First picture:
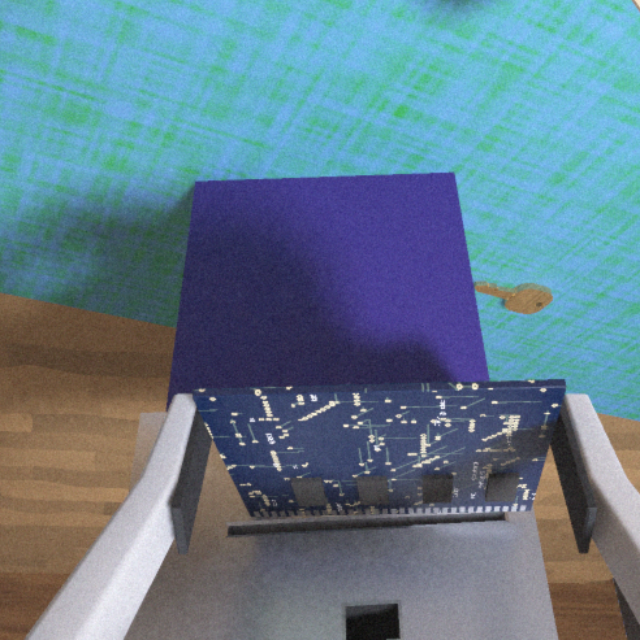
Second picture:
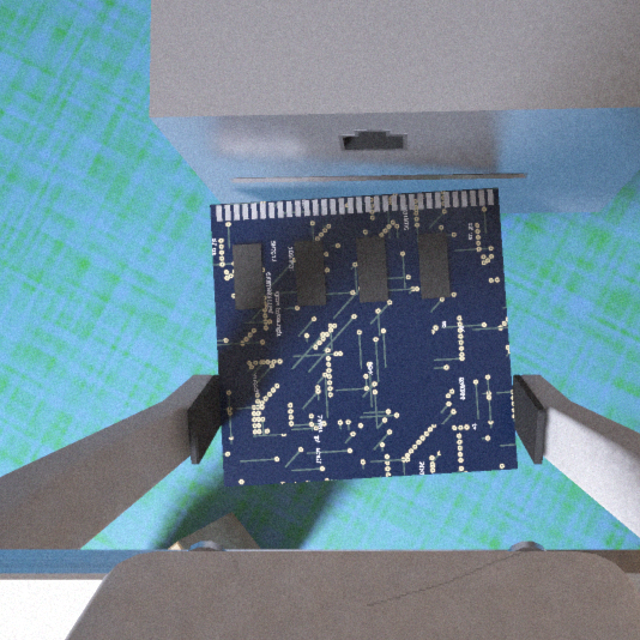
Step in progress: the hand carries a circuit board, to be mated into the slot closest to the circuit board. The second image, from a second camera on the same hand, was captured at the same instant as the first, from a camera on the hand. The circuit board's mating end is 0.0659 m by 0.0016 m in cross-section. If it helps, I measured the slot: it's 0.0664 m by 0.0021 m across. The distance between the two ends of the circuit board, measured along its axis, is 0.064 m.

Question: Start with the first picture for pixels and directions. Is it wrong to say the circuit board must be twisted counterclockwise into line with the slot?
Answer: No
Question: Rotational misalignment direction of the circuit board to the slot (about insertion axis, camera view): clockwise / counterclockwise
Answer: clockwise
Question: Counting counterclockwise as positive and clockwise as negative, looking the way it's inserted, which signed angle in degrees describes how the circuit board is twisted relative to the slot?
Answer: -3°
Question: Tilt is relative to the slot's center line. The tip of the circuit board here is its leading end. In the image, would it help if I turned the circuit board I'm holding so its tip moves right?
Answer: No
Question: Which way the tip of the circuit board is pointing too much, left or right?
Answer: It points too much to the right.
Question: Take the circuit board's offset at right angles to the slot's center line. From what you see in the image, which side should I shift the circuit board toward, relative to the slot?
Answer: The left
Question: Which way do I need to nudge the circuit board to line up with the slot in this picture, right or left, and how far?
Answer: Left, 5.1 mm
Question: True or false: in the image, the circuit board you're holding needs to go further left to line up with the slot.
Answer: True
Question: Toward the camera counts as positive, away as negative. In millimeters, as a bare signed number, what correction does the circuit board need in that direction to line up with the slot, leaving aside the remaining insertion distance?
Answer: 1.6
